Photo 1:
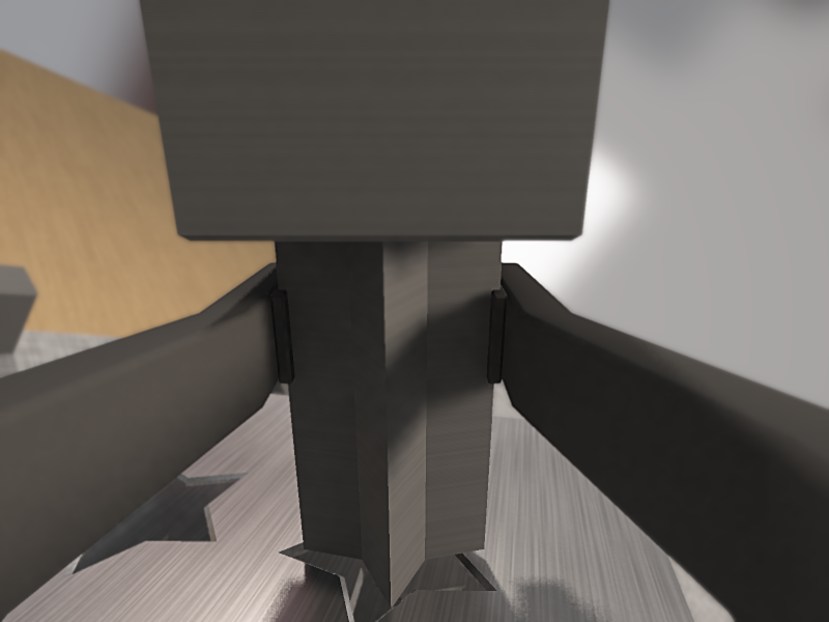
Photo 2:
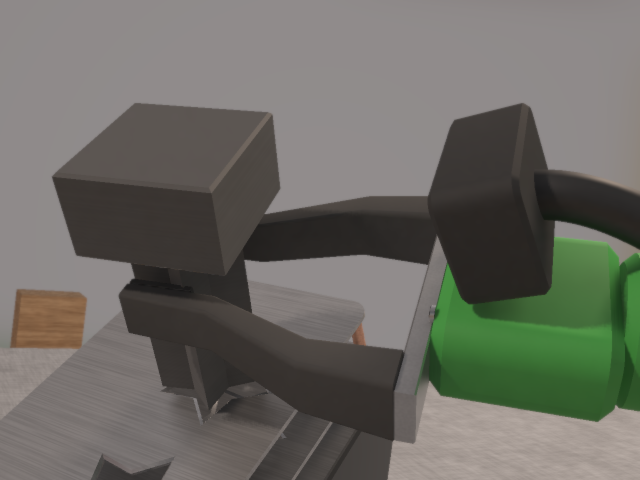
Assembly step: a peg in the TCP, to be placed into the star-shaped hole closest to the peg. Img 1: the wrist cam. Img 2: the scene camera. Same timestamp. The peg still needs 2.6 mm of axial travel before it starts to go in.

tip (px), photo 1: (395, 527)
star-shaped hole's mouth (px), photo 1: (391, 546)
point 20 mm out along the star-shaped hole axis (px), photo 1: (391, 458)
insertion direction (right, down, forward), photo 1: [0.00, 0.98, 0.21]
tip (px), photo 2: (213, 371)
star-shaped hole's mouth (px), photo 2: (221, 378)
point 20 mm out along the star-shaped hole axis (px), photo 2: (207, 337)
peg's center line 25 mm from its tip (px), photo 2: (203, 320)
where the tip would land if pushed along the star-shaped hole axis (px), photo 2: (215, 376)
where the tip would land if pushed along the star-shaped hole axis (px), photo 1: (395, 537)
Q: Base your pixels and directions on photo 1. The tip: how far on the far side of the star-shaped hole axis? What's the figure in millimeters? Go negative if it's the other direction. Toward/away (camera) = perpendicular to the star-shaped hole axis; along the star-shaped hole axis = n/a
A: 2.6
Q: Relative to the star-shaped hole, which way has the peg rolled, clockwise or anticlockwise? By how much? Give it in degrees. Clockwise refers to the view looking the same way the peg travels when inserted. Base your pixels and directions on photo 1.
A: 13° anticlockwise
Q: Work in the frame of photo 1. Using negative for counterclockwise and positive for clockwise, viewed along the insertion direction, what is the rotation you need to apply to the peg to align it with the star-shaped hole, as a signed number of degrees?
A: +13°
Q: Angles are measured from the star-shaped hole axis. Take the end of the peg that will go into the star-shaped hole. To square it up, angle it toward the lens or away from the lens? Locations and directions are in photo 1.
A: Toward the lens
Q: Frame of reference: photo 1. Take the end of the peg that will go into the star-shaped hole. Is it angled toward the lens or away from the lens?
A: Away from the lens
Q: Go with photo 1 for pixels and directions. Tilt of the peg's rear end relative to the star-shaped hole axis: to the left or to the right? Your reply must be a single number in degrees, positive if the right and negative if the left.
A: -1
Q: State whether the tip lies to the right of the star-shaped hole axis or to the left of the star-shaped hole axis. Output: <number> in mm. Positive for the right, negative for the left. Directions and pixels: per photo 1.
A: 0.7
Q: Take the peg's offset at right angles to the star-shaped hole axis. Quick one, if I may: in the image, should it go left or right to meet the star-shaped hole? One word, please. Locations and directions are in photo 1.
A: left
